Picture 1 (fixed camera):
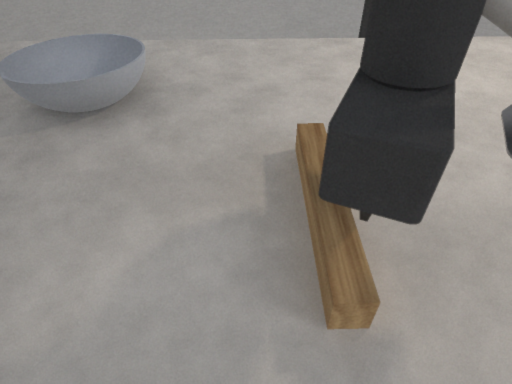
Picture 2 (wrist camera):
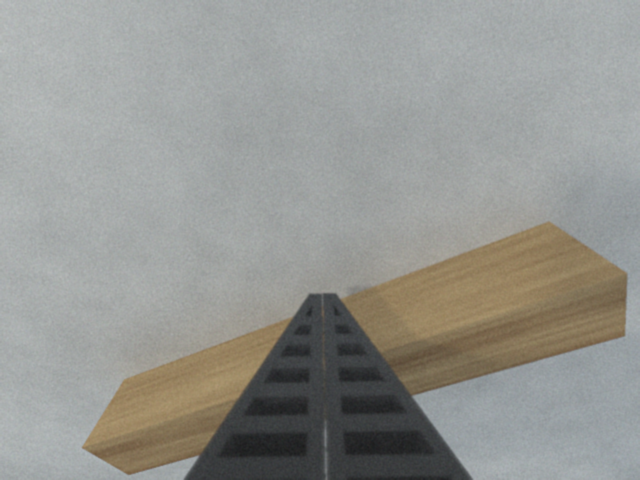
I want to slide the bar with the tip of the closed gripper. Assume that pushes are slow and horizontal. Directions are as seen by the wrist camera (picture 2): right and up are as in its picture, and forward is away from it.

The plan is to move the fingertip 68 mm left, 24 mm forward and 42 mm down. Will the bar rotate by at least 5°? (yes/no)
no

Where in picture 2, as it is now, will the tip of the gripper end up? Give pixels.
(158, 390)
